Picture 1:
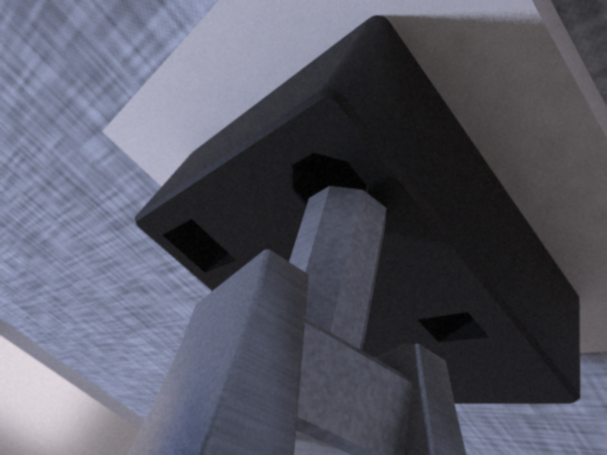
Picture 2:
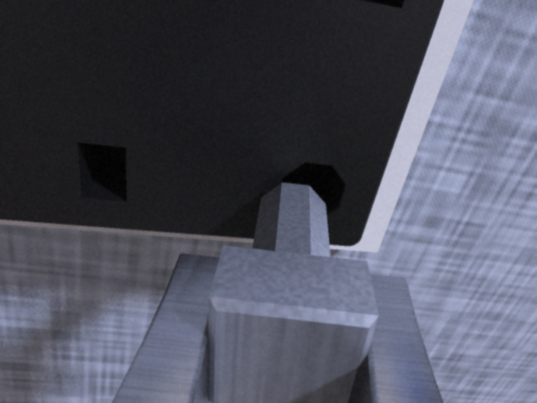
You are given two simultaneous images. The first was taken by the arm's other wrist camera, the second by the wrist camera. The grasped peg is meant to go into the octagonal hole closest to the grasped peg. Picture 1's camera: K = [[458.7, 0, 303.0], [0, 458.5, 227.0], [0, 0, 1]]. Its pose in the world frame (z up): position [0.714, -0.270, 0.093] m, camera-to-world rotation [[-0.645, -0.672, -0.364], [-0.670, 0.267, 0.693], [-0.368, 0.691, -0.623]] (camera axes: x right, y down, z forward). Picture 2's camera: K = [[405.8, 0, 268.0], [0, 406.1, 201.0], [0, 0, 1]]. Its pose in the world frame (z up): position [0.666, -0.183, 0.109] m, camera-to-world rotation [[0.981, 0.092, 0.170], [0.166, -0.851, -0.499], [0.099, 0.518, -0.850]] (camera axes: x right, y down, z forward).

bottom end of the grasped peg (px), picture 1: [347, 213]
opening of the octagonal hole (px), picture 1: [327, 188]
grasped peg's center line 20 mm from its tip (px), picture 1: [319, 324]
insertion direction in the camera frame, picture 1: [0.37, -0.69, 0.62]
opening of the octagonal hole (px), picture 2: [311, 193]
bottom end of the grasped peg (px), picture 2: [292, 212]
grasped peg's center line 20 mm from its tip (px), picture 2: [288, 280]
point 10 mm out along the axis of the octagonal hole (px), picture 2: [321, 221]
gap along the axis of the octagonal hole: 3.4 mm
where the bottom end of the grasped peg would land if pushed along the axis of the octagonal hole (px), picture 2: [289, 203]
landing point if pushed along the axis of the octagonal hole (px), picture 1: [353, 199]

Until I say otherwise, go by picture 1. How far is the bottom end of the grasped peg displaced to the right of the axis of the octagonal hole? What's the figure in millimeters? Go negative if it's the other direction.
4.8

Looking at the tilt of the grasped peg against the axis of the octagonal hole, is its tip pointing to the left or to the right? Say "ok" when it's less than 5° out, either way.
left

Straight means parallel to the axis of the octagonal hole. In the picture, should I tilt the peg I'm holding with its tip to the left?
No

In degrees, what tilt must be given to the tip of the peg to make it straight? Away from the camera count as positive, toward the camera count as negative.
+5°

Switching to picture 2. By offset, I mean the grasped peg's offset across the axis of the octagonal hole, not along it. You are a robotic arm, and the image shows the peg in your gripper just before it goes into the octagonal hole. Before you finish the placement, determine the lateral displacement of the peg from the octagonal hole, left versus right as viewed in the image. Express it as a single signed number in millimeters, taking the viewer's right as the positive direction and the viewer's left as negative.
-4.8 mm

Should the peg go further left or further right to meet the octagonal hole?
right
